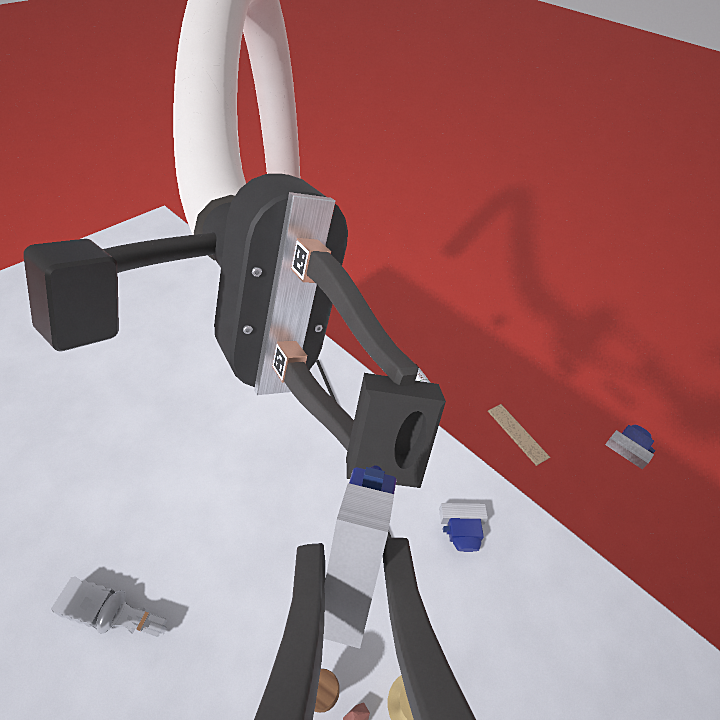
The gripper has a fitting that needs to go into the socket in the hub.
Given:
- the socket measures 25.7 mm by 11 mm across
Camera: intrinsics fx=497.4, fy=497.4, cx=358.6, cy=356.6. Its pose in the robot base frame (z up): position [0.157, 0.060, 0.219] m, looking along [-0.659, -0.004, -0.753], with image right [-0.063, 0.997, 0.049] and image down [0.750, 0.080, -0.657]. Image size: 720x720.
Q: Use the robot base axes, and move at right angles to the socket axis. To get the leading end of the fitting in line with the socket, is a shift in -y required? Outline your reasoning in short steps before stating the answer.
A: Move right ≈ 16.0 mm, along [-0.17, 0.97, 0.18]
Move away from the camera ≈ 4.0 mm, along [0.40, 0.24, -0.88]
y: 16.0 × 0.97 + 4.0 × 0.24 = 16.5 mm
Answer: no
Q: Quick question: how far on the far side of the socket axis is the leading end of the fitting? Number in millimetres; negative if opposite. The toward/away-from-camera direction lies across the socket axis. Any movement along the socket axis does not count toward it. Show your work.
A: Tip at (371, 490), socket at (410, 440)
Gap along the axis ≈ 29.3 mm
Pushed straight in, it lands at (366, 439)
Its miss has a component of 9.1 px toward the camera
Scale that way ≈ 2.27 px/mm
Offset = 9.1 / 2.27 = 4.0 mm
Answer: -4.0
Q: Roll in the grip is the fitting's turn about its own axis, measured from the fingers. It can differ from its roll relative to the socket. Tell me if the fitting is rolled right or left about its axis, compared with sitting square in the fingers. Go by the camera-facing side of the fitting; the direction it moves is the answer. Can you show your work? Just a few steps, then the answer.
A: Across its tip, its midline runs from (359, 487) to (383, 492)
Square in the fingers, that would run from (359, 489) to (383, 490)
So it's rolled about 13° right
Answer: right
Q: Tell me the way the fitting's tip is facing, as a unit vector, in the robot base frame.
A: [-0.89, 0.13, -0.44]
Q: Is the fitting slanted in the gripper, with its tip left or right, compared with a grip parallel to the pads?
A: right
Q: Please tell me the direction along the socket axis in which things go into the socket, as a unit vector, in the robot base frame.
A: [-0.90, -0.08, -0.43]
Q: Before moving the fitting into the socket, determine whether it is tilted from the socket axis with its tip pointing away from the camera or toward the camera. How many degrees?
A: away, 4 degrees
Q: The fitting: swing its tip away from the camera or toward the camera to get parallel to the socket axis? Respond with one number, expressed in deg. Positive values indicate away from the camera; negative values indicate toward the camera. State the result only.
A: -4
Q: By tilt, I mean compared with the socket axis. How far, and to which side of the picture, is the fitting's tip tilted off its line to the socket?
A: 11° to the right
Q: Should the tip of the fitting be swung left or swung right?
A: It should be swung left.
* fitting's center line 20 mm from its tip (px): (361, 533)
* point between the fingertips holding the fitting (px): (353, 550)
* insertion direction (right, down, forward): [-0.04, -0.40, 0.92]
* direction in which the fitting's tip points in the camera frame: [0.17, -0.37, 0.92]
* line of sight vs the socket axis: 34 degrees
